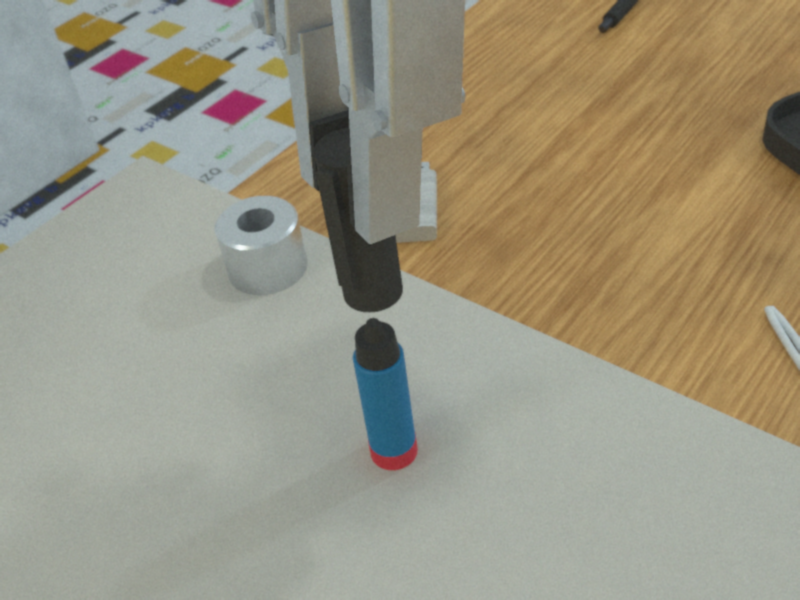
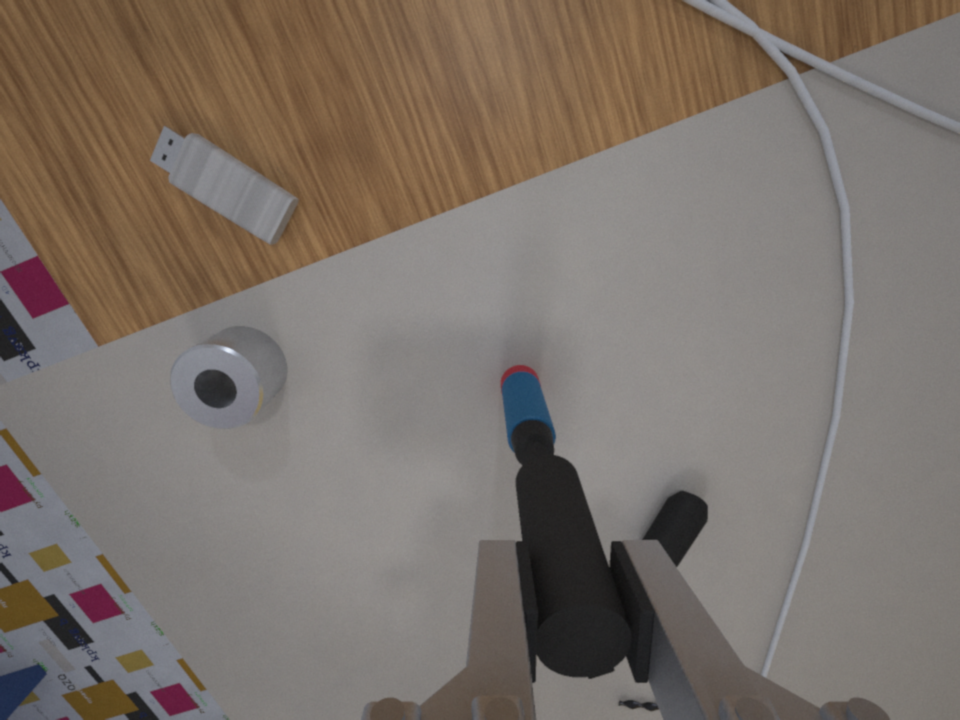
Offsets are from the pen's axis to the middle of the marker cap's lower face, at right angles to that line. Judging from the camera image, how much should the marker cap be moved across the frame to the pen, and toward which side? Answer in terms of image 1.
2 mm toward the left

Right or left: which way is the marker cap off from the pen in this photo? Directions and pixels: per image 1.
It's off to the right.

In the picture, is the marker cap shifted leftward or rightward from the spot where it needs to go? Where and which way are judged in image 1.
It's shifted rightward.

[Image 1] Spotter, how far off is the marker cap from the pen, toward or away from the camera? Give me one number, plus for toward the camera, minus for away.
+1 mm
